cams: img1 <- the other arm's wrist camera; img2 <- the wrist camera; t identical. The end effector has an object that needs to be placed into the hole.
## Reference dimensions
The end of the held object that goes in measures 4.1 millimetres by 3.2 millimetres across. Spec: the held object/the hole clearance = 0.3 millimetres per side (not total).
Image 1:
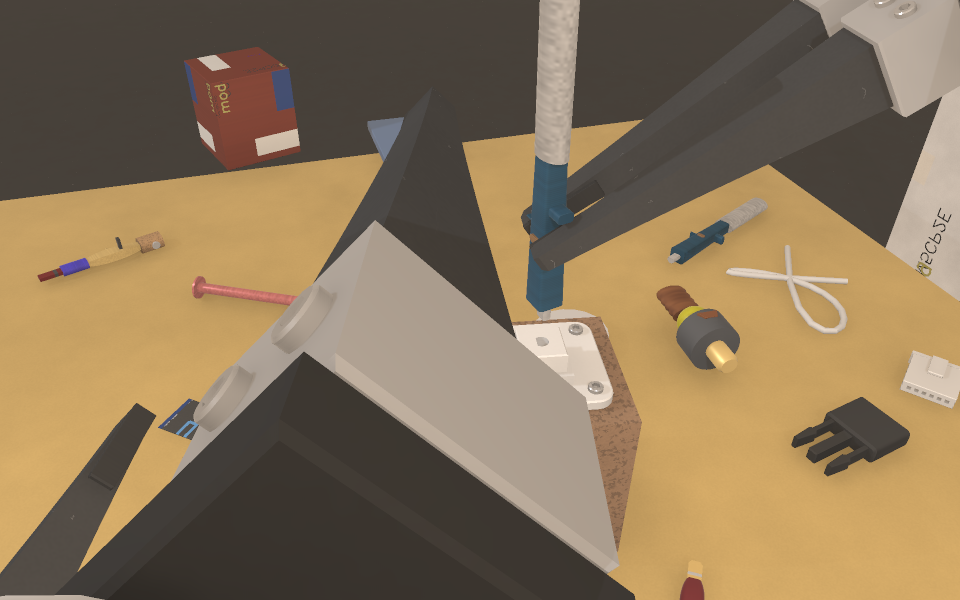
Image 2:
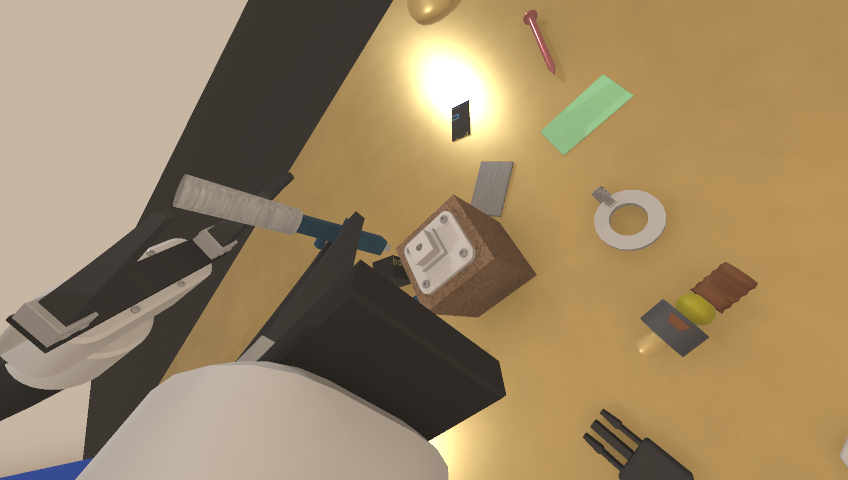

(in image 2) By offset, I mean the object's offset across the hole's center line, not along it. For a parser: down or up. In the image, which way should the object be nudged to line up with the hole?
up

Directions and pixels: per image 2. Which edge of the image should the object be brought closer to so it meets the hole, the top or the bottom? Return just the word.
top

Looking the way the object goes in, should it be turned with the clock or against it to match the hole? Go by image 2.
With it

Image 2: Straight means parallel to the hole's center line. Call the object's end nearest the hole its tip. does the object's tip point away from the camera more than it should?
no

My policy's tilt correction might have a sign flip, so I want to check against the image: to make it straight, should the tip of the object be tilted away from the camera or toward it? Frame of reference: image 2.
The tip should be tilted away from the camera.

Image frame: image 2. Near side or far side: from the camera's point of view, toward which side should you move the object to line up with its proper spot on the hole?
Near side
